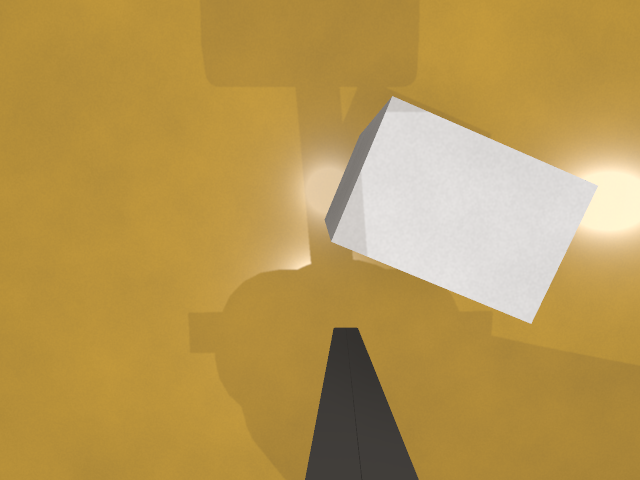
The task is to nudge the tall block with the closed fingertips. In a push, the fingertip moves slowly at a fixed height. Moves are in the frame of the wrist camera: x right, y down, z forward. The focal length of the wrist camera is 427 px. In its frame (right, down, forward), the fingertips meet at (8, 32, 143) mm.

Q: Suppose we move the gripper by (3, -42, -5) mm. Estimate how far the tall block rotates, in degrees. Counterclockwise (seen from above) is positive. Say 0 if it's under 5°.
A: -22

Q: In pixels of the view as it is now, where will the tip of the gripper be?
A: (356, 209)

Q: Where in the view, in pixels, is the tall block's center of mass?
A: (425, 207)

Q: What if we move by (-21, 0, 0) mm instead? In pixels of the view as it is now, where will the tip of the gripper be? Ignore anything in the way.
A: (281, 335)

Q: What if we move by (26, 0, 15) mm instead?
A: (413, 326)

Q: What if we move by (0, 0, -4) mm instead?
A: (345, 338)

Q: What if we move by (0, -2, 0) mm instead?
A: (345, 330)
